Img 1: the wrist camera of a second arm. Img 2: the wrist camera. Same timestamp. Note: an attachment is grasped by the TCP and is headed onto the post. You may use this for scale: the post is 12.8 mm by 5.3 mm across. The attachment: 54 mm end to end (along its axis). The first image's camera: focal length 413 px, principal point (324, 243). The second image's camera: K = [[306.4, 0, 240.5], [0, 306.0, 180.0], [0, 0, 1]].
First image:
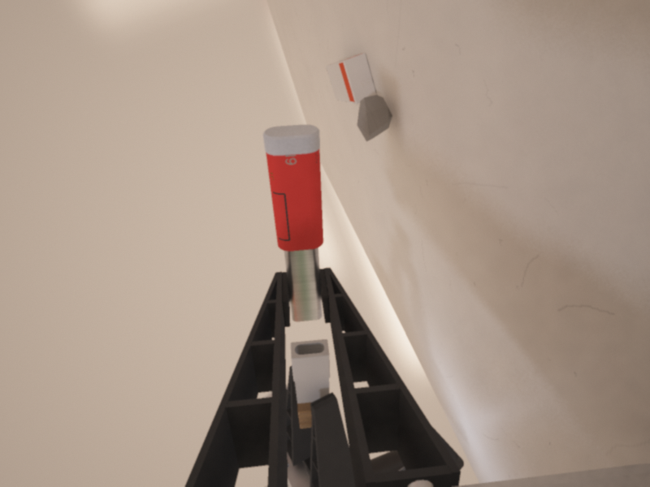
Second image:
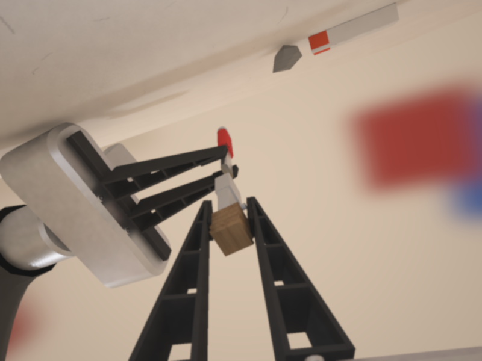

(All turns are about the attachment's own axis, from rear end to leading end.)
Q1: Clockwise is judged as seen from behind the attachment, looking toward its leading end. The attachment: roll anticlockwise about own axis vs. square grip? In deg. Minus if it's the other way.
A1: 23
